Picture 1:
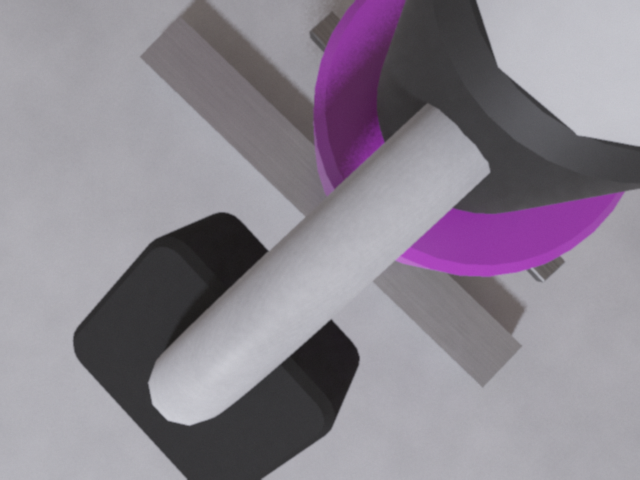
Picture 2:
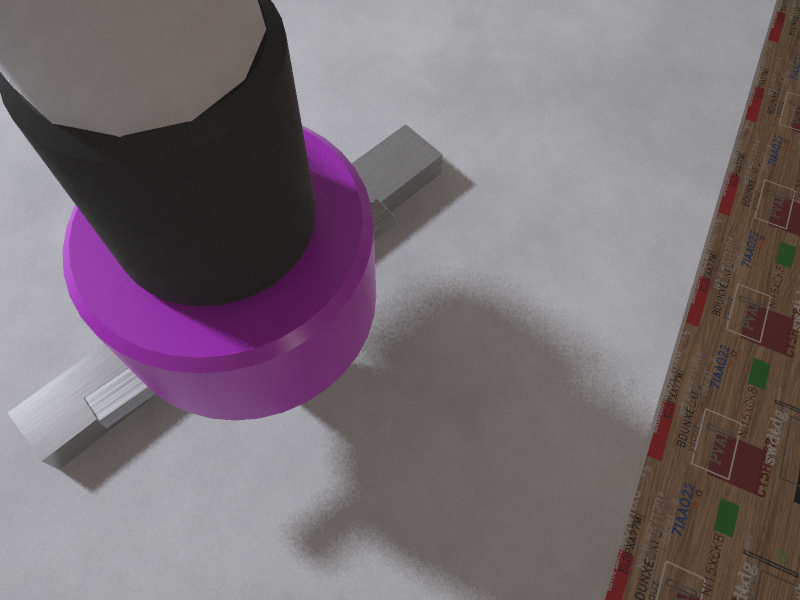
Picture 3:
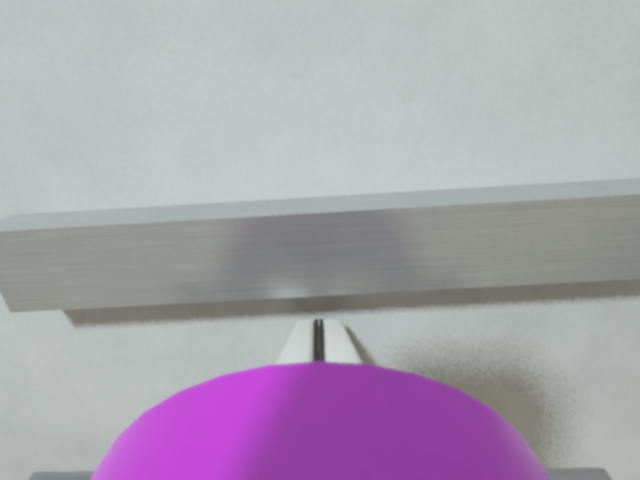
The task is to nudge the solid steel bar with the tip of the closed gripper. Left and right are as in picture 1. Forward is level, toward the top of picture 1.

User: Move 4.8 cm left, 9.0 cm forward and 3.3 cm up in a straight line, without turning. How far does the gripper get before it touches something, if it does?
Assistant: All the way
